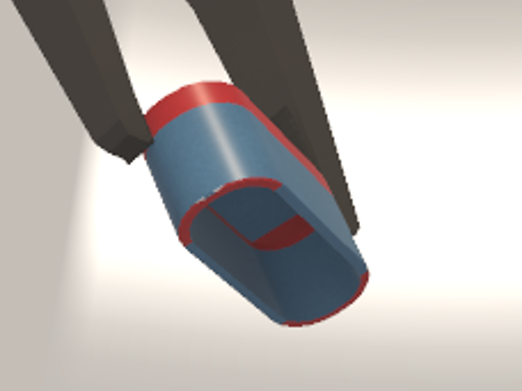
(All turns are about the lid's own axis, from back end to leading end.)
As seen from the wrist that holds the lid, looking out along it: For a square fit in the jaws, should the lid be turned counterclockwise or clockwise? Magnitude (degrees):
clockwise, 15°

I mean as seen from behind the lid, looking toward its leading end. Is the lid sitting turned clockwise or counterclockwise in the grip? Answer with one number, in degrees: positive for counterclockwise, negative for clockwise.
15

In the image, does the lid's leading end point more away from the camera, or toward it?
toward

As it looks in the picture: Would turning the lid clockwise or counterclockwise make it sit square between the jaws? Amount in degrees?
counterclockwise, 15°

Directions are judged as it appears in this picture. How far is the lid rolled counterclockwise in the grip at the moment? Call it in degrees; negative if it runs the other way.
-15
